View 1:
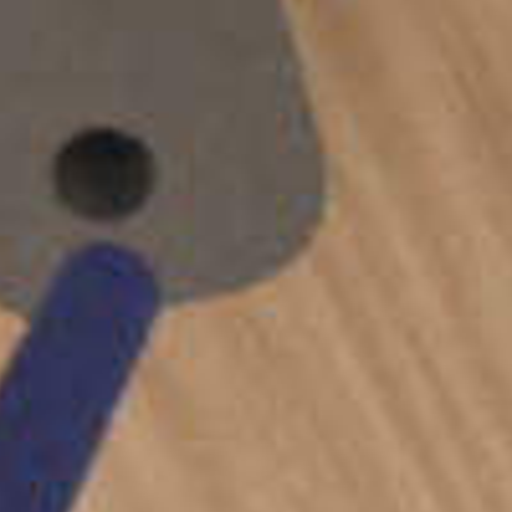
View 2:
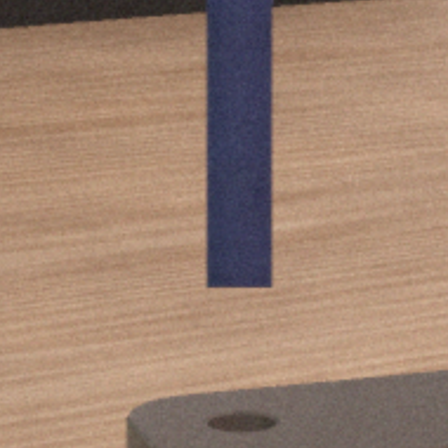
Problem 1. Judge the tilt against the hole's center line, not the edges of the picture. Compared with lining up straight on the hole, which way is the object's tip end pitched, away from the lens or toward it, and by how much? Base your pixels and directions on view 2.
Toward the lens, 15°
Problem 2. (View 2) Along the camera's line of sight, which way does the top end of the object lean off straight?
Away from the camera
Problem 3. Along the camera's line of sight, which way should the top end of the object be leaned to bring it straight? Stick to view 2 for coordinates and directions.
Toward the camera
